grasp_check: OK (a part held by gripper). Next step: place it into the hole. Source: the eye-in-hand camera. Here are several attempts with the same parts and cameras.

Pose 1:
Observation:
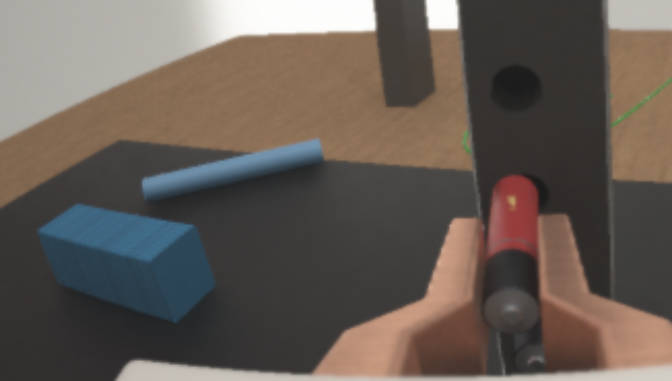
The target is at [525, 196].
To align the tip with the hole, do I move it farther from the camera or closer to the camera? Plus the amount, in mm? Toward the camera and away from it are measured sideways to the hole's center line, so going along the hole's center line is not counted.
1.2 mm farther

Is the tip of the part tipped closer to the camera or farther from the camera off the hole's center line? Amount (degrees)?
0.0°

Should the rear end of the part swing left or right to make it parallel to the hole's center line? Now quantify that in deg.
0.0°
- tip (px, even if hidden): [515, 195]
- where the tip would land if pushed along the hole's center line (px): [515, 191]
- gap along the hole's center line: 2.0 mm

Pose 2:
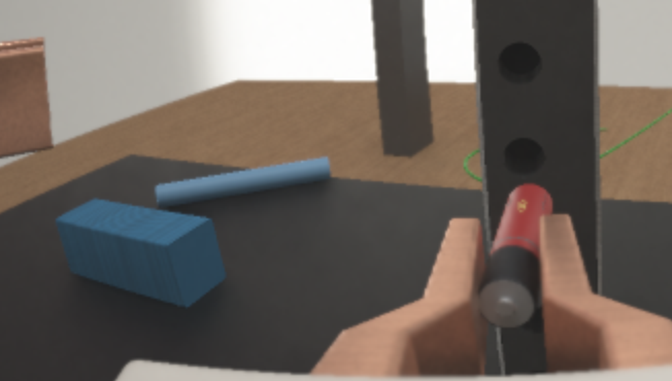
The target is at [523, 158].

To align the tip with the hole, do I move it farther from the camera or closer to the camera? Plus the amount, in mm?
1.9 mm closer

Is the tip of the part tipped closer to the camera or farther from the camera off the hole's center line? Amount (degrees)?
0.4° closer

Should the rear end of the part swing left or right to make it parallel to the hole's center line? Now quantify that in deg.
5.5° right
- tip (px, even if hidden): [530, 204]
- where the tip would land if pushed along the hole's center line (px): [530, 164]
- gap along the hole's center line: 28.2 mm

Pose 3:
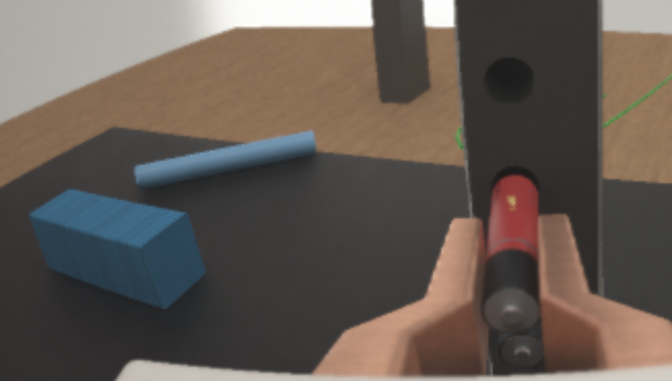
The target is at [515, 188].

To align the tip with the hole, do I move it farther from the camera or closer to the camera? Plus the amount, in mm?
0.0 mm

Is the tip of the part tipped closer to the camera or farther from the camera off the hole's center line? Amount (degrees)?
0.0°

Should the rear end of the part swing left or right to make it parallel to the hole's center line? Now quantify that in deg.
0.0°
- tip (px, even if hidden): [515, 195]
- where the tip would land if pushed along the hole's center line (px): [515, 188]
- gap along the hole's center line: 3.6 mm

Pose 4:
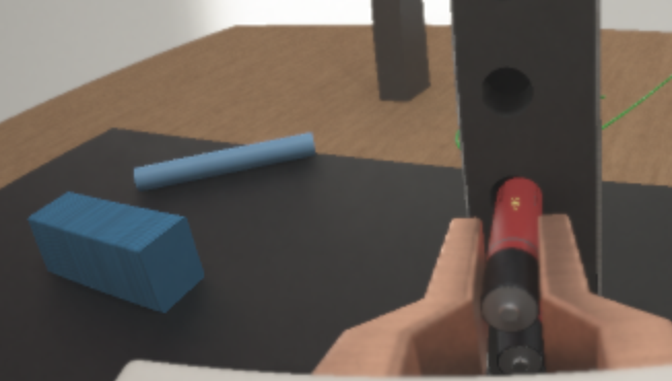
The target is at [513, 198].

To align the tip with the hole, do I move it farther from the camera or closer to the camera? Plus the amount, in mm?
1.2 mm farther

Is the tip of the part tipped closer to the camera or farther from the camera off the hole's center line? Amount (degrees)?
1.6° farther

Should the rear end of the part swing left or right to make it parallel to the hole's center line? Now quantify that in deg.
1.9° right
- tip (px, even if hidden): [519, 197]
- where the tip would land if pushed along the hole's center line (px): [520, 193]
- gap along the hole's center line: 2.1 mm

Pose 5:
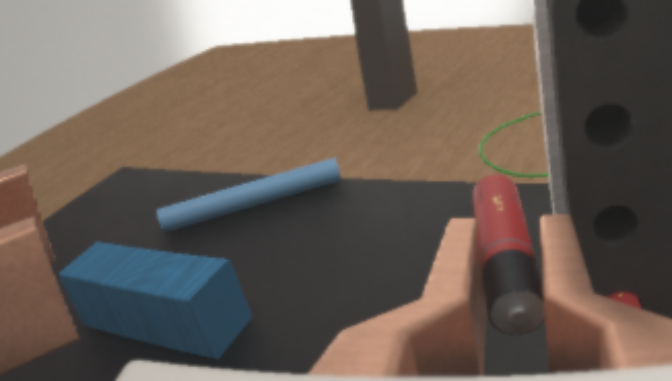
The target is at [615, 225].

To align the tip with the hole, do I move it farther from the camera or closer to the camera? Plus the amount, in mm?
15.3 mm farther

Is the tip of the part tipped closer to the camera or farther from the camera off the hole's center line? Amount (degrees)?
1.5° closer

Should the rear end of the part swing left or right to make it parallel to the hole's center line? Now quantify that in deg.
4.6° left
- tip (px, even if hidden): [495, 193]
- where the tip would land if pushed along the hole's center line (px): [495, 191]
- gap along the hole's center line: 1.3 mm

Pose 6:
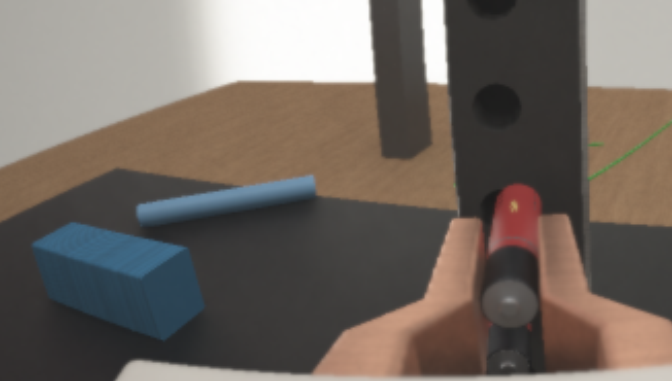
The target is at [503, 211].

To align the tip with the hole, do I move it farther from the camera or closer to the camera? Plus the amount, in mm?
4.9 mm farther

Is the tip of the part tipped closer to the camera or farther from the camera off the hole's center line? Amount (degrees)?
0.2° closer

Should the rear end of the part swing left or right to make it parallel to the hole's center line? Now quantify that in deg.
1.1° right
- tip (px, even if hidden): [518, 204]
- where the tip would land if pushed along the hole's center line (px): [519, 193]
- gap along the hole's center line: 6.8 mm

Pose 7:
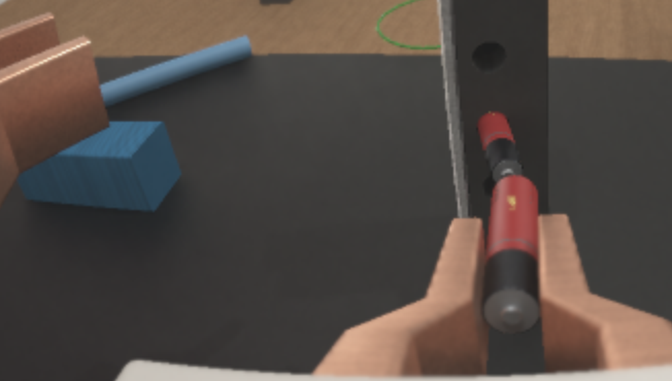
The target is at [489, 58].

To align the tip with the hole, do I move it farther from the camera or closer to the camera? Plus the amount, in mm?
0.6 mm closer

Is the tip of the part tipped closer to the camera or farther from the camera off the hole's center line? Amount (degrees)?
13.2° farther

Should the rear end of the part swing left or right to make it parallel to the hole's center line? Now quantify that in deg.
8.7° right
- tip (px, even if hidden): [515, 195]
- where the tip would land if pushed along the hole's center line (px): [475, 64]
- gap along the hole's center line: 71.0 mm
